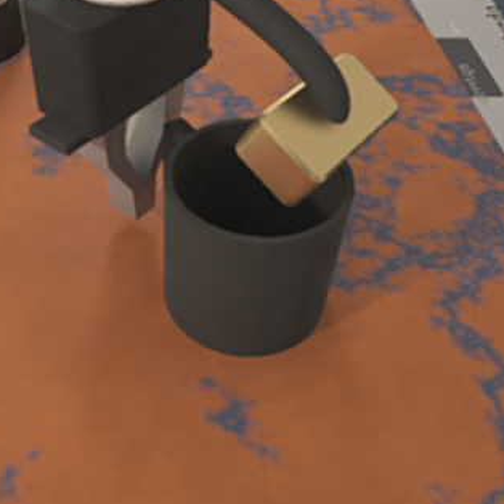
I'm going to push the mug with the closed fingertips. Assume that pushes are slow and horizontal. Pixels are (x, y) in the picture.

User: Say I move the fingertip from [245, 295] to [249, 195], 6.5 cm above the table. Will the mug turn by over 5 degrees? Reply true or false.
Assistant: false
